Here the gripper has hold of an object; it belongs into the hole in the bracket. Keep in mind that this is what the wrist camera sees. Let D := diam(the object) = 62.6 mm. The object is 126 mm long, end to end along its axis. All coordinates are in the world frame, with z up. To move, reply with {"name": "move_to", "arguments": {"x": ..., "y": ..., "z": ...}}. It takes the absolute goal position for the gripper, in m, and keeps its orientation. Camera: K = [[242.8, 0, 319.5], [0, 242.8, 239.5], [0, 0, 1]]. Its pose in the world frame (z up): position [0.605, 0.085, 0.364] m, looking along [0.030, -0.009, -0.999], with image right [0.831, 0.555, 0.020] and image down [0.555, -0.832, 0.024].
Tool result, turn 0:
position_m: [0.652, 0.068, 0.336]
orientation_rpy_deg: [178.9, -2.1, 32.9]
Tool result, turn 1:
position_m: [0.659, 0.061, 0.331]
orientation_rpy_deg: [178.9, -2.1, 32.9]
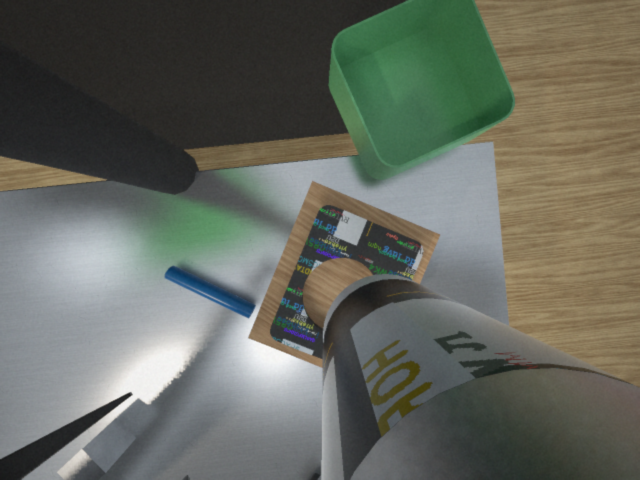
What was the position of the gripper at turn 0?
[0.652, 0.068, 0.336]
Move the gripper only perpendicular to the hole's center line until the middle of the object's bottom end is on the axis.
{"name": "move_to", "arguments": {"x": 0.648, "y": 0.053, "z": 0.331}}
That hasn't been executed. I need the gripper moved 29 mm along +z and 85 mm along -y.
{"name": "move_to", "arguments": {"x": 0.659, "y": -0.024, "z": 0.360}}
